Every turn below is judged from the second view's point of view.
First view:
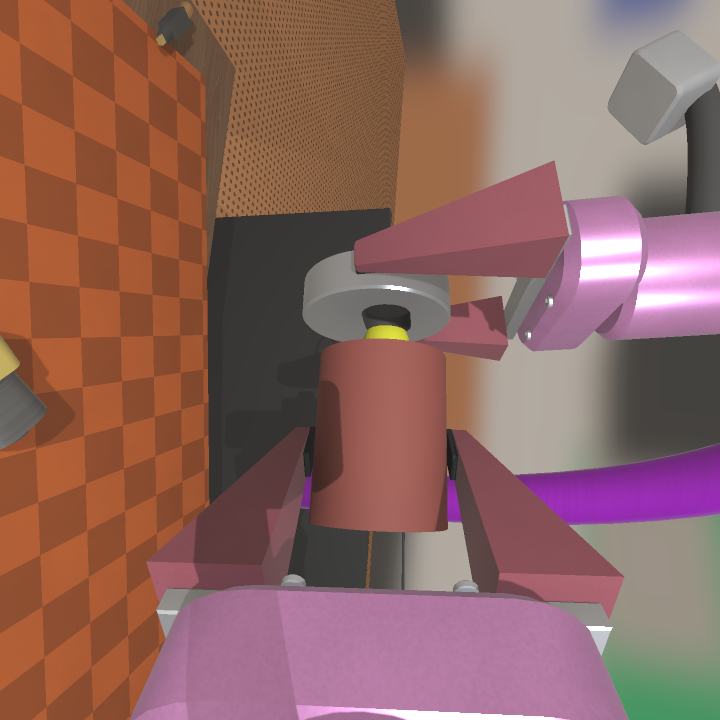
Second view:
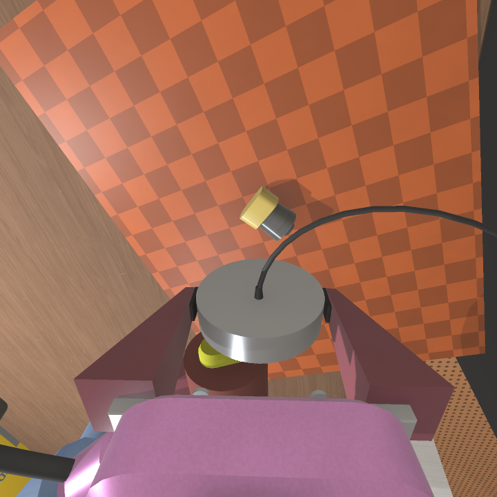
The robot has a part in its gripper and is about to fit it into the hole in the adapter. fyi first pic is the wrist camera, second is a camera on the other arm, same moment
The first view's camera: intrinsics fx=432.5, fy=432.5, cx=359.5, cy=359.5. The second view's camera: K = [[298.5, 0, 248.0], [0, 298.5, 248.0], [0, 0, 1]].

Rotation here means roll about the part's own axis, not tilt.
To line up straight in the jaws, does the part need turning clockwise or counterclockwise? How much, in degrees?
clockwise, 11 degrees
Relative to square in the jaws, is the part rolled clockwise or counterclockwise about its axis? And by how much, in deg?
counterclockwise, 11 degrees
